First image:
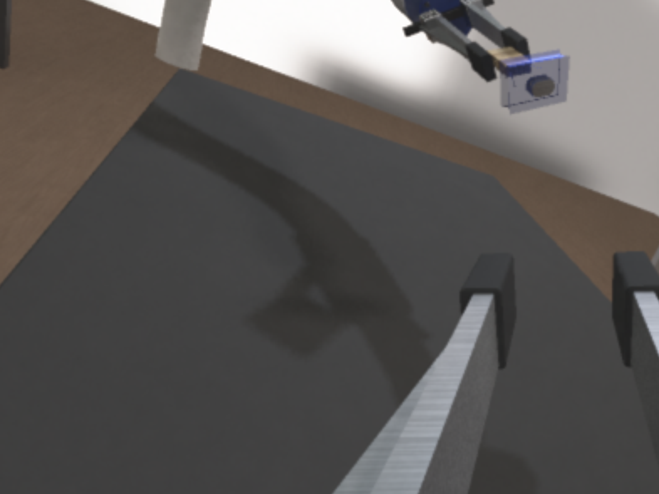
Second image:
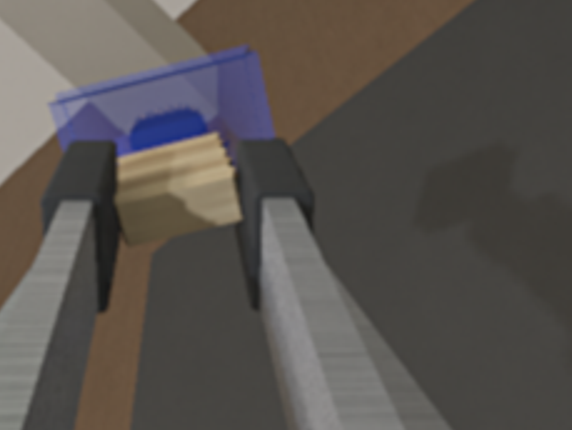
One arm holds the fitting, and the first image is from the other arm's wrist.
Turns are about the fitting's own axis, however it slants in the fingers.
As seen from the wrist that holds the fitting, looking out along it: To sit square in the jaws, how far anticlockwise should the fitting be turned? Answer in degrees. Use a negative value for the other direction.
-13
